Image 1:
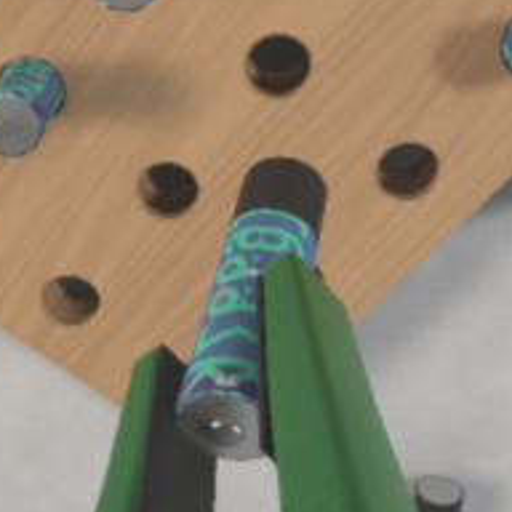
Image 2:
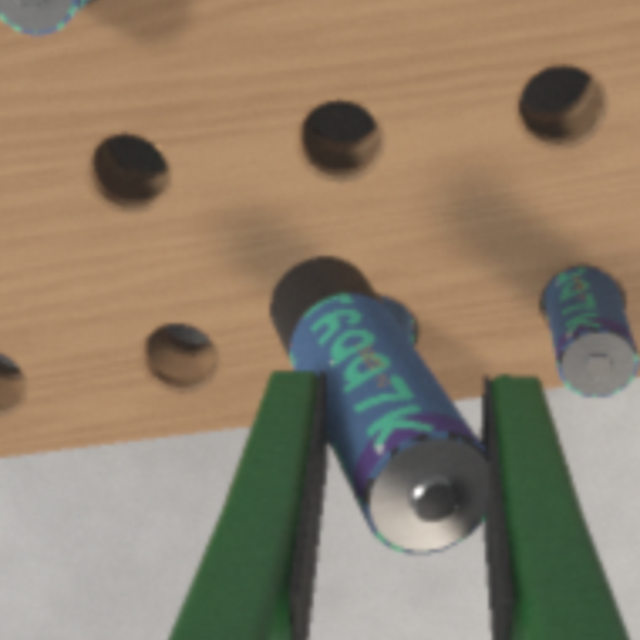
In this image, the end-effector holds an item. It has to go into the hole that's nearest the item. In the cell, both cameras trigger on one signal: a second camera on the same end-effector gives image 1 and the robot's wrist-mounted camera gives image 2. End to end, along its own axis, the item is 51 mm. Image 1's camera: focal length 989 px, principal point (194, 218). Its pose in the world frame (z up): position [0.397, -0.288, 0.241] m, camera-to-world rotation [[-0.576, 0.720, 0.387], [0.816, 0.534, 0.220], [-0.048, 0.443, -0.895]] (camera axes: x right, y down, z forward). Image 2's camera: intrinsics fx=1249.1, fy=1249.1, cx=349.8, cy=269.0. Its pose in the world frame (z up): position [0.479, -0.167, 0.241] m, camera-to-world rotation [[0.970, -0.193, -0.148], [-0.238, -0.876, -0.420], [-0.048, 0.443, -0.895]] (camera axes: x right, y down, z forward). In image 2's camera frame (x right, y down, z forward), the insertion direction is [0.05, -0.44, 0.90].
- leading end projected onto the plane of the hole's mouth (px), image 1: (275, 71)
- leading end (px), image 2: (320, 303)
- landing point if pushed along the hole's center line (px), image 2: (345, 140)
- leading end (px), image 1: (285, 189)
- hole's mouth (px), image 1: (278, 68)
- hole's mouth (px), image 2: (339, 140)
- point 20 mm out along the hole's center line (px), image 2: (333, 182)
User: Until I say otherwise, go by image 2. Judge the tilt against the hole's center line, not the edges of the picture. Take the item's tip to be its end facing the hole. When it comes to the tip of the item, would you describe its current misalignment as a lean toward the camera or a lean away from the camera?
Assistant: Away
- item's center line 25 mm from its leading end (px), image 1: (259, 294)
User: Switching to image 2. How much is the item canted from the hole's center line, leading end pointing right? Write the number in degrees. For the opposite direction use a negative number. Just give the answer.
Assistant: -16
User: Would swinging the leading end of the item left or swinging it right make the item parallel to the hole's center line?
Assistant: right
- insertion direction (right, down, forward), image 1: [0.05, -0.44, 0.90]
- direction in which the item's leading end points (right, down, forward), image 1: [0.22, -0.64, 0.74]
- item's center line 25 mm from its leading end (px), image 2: (368, 385)
